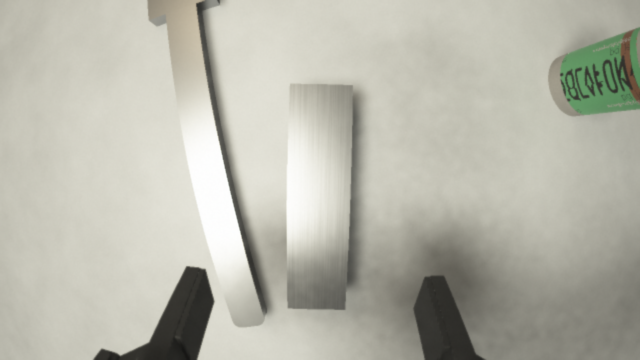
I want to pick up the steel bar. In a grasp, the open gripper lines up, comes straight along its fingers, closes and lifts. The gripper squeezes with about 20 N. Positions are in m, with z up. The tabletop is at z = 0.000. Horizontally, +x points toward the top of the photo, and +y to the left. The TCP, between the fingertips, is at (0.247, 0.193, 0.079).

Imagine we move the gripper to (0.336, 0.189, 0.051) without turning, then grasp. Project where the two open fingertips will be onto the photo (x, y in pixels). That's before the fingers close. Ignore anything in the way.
(232, 79) and (413, 86)

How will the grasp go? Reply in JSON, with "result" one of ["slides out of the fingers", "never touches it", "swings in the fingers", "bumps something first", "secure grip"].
{"result": "never touches it"}

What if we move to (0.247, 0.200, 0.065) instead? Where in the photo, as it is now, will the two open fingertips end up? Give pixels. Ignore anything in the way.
(203, 273) and (393, 281)

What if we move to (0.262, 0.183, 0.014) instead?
(259, 219) and (404, 224)
